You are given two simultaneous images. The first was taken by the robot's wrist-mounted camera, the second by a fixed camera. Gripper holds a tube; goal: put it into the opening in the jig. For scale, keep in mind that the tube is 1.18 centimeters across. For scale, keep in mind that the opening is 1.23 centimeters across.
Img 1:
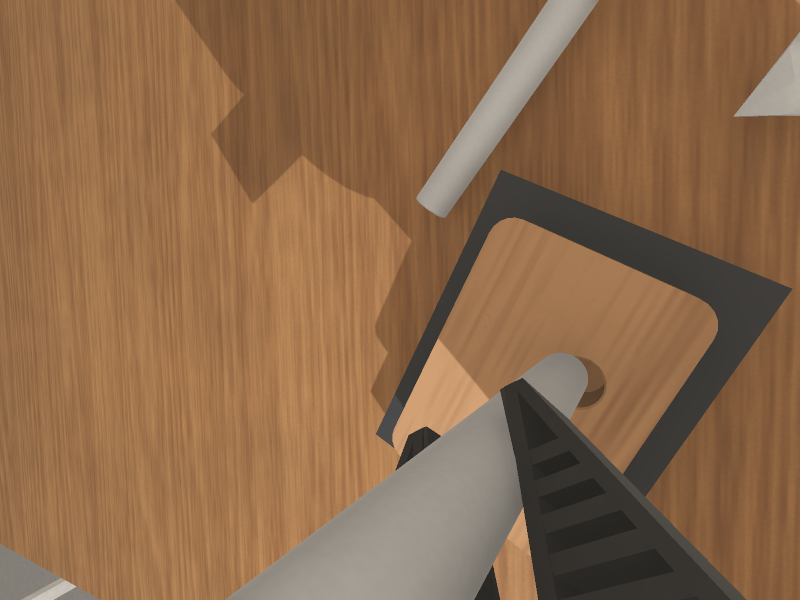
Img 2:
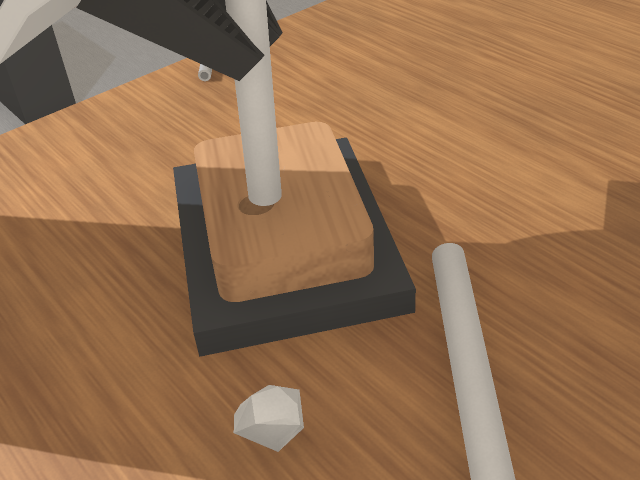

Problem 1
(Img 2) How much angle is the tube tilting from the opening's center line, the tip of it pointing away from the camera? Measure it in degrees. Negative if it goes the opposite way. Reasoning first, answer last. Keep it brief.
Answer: If it were straight, the tube would be seen about 53° from end-on
It's seen about 52° from end-on
Its tail end leans 53 - 52 = 1° towards the camera, so its tip points away from the camera
Answer: 1
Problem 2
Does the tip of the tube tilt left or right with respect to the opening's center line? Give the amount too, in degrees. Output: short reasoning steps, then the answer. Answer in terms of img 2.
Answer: Tip at (265, 195)
50 mm back along its center line: (252, 69)
If it were straight, that would be at (247, 67)
The difference has a component of 4.6 px right
At about 3.23 px/mm, that's 4.6 / 3.23 = 1.4 mm
Its tail end leans asin(1.4 / 50) = 2° that way, so its tip points left
Answer: 2° left
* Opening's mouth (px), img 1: (576, 382)
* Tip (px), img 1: (561, 376)
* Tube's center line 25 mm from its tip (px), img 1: (541, 400)
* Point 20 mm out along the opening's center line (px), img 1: (565, 405)
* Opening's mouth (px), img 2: (256, 203)
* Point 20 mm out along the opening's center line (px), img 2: (249, 156)
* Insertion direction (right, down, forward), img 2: [0.06, 0.76, 0.65]
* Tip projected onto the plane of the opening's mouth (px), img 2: (266, 202)
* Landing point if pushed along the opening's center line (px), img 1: (563, 374)
